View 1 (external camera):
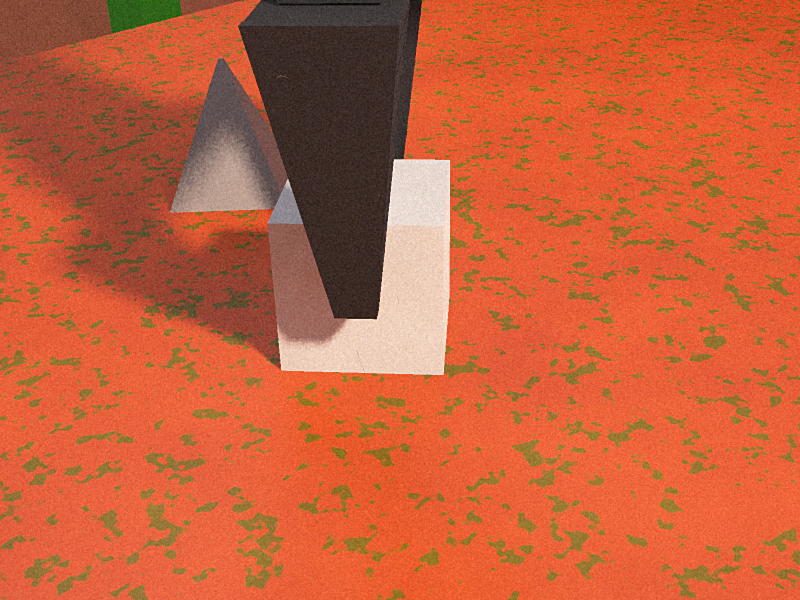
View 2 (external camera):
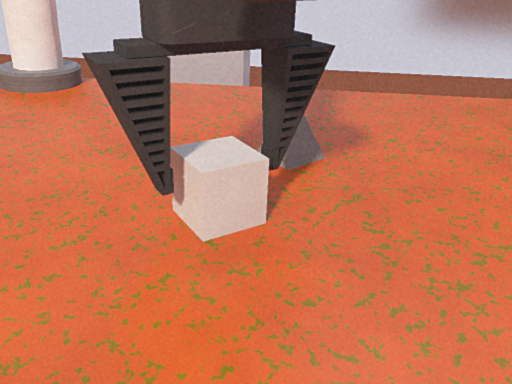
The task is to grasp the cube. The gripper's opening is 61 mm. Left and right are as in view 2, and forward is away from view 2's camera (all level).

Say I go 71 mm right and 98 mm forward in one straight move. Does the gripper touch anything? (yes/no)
yes
